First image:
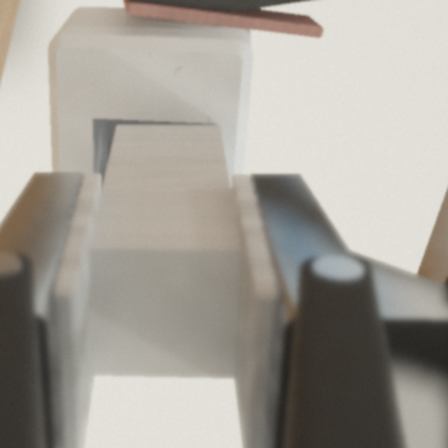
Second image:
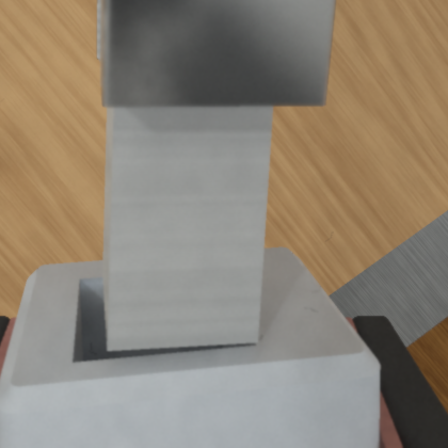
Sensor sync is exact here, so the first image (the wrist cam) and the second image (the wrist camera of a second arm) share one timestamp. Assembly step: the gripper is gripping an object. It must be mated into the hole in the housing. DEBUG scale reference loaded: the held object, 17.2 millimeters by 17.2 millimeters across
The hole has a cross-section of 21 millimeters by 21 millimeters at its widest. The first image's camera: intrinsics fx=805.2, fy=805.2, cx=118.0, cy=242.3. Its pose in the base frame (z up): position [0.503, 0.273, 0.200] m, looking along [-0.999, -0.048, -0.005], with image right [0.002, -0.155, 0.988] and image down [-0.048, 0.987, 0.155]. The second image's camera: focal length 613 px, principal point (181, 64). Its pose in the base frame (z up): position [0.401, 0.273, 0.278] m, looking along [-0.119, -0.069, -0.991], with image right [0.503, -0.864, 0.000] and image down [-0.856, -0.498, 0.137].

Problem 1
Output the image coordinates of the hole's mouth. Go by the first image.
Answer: (152, 178)
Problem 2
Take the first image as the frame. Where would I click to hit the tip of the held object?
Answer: (167, 173)
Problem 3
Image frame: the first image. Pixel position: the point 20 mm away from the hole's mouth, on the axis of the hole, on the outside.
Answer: (142, 230)
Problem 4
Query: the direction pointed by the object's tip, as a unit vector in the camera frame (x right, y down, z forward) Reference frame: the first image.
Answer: [0.06, -0.42, 0.91]
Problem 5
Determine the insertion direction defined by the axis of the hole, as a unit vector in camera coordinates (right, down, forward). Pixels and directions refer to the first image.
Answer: [0.11, -0.47, 0.88]
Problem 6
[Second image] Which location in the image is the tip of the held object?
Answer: (173, 305)
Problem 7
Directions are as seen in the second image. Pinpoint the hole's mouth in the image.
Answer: (157, 308)
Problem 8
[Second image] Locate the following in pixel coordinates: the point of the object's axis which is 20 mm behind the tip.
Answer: (179, 152)
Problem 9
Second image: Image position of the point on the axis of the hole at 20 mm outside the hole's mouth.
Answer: (153, 158)
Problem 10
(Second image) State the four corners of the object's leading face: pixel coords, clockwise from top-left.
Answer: (102, 275), (224, 270), (257, 342), (107, 350)
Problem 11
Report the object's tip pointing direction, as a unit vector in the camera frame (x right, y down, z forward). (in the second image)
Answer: [-0.04, 0.99, 0.14]
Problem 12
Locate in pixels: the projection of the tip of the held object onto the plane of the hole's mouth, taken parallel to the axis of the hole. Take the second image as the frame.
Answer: (173, 317)
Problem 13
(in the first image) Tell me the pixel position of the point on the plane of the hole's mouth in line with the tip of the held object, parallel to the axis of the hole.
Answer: (168, 169)
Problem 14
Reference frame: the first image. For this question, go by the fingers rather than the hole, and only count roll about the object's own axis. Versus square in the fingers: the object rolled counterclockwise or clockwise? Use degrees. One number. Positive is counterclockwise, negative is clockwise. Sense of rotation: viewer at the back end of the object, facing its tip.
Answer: 0
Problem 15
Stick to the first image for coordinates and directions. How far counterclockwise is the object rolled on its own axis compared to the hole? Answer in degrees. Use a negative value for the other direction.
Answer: 2
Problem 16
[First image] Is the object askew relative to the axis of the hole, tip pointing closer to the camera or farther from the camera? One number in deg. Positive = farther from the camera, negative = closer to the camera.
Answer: 4
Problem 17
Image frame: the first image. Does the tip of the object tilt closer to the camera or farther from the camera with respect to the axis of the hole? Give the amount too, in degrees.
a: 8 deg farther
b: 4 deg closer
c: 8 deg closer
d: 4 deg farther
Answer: d
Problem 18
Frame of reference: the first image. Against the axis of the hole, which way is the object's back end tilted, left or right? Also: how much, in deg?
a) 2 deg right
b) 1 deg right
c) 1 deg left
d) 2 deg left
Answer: a
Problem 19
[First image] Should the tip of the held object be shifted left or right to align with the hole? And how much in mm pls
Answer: Left, 2.4 mm
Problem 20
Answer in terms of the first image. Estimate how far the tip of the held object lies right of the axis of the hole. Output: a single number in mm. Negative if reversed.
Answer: 2.4
